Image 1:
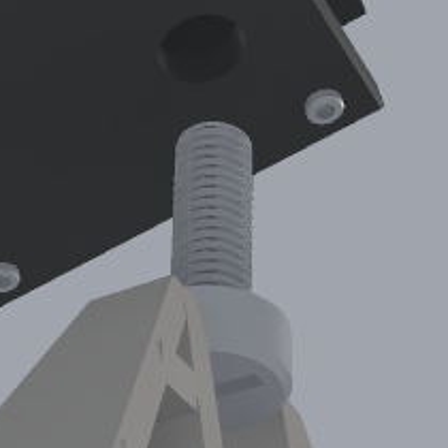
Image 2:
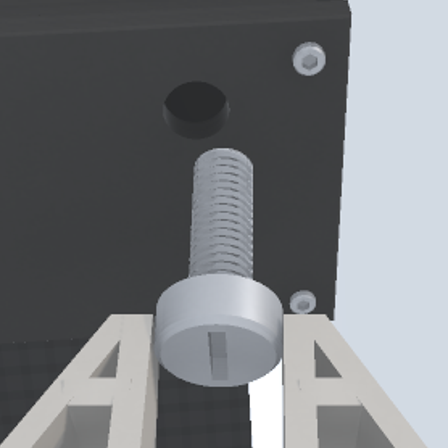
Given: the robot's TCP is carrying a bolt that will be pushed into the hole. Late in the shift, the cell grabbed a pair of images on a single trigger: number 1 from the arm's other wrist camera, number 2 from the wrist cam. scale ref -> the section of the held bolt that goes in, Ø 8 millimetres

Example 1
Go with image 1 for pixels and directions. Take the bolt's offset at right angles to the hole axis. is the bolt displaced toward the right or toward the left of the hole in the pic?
toward the left
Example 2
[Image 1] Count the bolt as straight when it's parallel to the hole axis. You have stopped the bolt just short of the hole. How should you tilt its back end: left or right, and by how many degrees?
Right, 12.3°
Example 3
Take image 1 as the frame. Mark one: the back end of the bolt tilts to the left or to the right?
left
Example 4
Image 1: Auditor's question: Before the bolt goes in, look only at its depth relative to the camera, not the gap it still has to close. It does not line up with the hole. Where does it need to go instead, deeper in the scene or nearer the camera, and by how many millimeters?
Nearer the camera, 3.6 mm
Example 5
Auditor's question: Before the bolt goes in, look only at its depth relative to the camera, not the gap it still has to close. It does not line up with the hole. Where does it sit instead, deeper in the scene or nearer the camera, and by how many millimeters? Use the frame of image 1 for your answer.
Deeper in the scene, 3.6 mm
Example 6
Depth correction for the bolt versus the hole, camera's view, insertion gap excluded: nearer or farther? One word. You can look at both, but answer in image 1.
nearer
